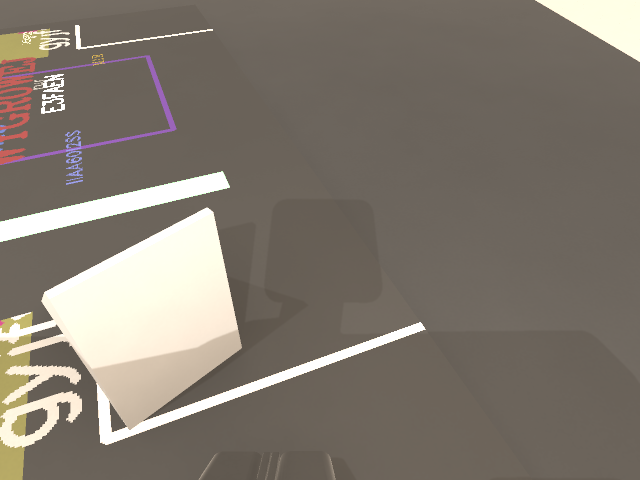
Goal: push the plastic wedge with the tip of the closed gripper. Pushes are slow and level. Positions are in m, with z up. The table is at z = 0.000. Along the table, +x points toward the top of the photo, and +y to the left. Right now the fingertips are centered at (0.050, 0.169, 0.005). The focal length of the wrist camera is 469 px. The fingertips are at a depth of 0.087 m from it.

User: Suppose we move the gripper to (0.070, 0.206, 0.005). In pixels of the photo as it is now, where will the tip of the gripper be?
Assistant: (112, 379)

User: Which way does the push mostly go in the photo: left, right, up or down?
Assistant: left

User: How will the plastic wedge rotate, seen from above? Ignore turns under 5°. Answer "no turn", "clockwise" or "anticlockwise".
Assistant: clockwise
